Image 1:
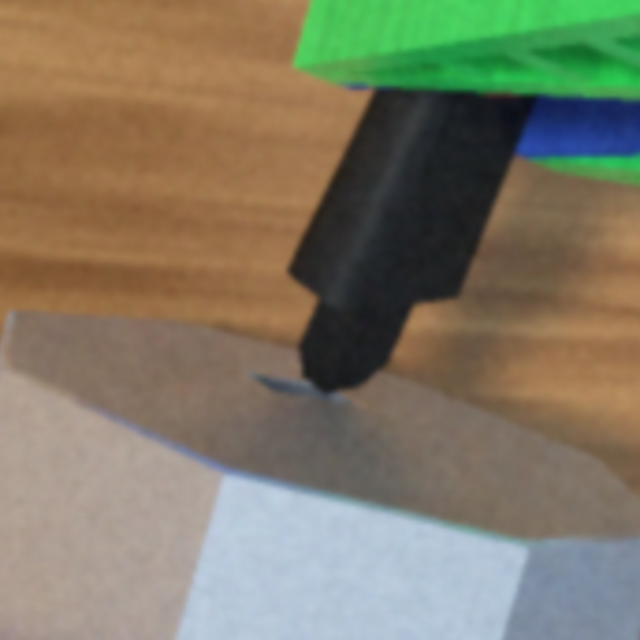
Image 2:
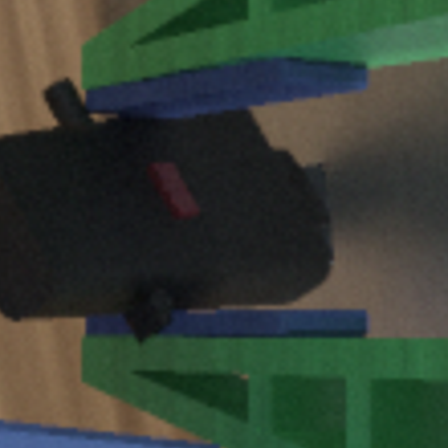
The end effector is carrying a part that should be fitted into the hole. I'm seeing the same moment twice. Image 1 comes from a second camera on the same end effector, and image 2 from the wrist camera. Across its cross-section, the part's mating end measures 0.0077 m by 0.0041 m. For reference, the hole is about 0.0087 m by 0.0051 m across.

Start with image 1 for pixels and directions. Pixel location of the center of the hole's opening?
(305, 389)
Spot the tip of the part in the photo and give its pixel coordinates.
(331, 382)
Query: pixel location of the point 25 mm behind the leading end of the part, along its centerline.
(450, 111)
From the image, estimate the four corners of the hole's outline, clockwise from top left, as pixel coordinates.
(245, 372), (334, 387), (365, 406), (274, 391)
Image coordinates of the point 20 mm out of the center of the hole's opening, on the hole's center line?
(374, 154)
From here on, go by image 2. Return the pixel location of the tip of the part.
(303, 197)
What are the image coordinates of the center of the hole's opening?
(305, 215)
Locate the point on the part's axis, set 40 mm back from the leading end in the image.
(70, 222)
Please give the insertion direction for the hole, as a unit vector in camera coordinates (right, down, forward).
[0.68, -0.10, 0.72]
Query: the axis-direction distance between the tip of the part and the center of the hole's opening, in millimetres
1 mm
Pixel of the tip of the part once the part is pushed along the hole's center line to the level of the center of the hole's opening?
(311, 196)
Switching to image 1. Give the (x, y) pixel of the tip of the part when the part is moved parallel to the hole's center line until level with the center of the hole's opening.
(327, 395)
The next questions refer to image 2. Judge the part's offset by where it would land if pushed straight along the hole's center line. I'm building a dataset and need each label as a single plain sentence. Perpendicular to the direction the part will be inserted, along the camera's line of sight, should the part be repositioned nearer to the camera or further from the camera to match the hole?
It should be repositioned further from the camera.
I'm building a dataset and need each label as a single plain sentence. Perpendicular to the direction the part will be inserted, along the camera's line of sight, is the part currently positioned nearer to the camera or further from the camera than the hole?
It is positioned nearer to the camera.
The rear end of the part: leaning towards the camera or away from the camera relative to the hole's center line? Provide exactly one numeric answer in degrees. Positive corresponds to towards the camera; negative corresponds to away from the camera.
14.9
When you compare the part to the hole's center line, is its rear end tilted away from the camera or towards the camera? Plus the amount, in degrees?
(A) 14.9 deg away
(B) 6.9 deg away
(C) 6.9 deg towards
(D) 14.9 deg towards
D
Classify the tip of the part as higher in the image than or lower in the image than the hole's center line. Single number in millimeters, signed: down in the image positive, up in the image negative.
-2
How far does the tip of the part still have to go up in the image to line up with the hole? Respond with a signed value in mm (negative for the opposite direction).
-2
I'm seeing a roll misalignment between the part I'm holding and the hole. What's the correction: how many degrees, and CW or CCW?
25.1° CW
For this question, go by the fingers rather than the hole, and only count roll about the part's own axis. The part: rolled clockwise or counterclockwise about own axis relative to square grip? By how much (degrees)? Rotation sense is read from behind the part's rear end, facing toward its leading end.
Counterclockwise, 30.2 deg
